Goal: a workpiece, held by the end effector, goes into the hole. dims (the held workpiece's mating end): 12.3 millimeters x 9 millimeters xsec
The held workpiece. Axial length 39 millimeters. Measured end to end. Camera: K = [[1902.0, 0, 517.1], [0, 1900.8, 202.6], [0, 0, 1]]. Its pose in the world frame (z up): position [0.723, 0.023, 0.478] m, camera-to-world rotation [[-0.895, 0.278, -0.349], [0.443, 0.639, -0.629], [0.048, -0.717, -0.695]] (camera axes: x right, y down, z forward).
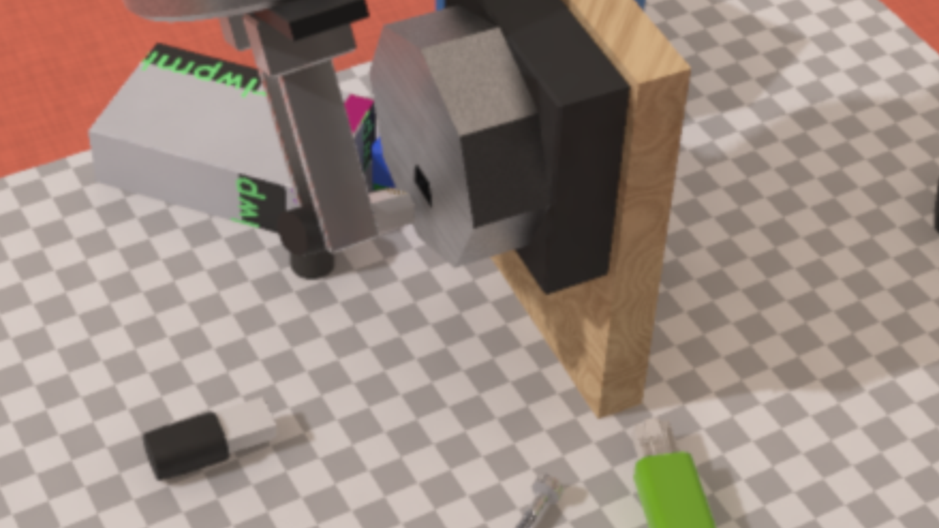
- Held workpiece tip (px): [402, 204]
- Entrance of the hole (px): [423, 184]
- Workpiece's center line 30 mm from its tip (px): [318, 226]
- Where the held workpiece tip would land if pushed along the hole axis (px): [411, 202]
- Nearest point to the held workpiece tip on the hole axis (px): [414, 186]
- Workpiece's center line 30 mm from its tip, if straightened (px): [310, 232]
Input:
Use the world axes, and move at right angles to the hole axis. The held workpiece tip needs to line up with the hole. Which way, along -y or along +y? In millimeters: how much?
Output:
+y, 8 mm
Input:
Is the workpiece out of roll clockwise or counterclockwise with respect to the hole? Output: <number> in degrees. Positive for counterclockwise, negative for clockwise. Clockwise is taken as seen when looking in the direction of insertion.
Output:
26
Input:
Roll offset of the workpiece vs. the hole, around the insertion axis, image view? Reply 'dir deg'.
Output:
ccw 26
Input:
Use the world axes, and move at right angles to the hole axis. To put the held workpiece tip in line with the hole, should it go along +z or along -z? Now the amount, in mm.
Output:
+z, 15 mm
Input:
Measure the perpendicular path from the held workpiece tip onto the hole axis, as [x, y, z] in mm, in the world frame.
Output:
[0.0, 8.2, 14.8]
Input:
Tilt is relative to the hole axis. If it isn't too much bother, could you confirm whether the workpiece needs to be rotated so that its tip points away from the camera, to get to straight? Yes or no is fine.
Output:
No
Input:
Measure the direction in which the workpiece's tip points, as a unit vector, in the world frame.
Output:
[-0.97, -0.15, -0.21]
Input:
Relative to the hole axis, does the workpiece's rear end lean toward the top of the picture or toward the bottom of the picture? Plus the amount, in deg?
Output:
Up, 2°
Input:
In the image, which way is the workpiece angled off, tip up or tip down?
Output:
Tip down
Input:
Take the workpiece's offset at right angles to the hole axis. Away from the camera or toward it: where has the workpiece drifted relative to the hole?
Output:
Away from it
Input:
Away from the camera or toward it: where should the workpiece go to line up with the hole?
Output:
Toward it
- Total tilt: 15°
